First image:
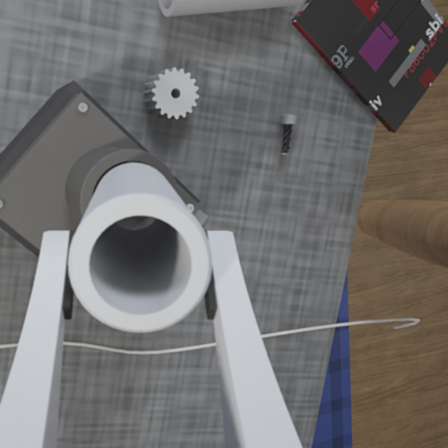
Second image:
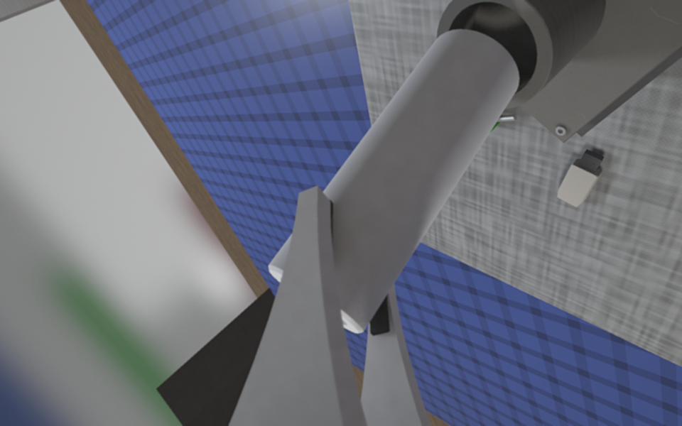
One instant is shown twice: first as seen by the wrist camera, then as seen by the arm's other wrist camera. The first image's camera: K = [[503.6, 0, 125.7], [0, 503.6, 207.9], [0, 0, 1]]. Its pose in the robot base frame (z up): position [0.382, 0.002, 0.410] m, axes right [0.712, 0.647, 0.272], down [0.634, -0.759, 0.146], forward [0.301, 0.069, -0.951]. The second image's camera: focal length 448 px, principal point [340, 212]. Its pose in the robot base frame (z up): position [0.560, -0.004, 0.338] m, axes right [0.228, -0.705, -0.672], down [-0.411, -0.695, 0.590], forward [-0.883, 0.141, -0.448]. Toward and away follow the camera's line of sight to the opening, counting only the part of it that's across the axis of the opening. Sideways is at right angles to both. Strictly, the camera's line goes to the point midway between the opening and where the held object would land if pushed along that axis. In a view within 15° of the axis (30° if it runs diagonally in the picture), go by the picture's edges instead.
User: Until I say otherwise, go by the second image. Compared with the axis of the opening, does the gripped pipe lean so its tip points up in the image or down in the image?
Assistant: up
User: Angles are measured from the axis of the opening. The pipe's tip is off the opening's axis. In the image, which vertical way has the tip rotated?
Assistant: Up
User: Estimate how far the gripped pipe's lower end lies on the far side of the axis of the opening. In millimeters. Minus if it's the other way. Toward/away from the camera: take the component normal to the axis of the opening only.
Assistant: 1.6
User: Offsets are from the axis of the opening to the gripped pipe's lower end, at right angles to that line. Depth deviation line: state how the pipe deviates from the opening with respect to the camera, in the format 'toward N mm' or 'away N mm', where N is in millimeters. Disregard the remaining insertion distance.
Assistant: away 1.6 mm
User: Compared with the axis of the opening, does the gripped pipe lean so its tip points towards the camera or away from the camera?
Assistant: towards
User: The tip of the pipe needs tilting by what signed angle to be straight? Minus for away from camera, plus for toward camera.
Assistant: -8.7°
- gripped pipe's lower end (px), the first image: [133, 202]
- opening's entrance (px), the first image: [131, 200]
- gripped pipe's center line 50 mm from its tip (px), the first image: [136, 224]
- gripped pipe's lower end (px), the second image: [472, 69]
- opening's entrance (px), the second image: [488, 52]
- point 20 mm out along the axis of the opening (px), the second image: [459, 77]
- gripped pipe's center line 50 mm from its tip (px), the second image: [401, 173]
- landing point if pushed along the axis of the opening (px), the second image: [487, 57]
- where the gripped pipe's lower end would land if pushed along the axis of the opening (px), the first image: [127, 199]
